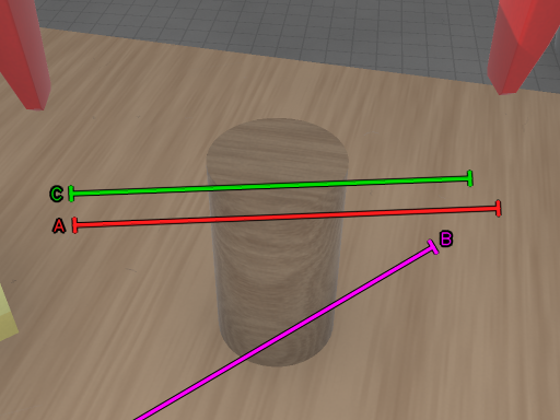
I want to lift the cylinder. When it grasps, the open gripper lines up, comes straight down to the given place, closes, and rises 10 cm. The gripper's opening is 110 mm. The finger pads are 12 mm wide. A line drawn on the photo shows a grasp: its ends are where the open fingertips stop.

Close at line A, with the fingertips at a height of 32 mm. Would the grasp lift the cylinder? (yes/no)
yes
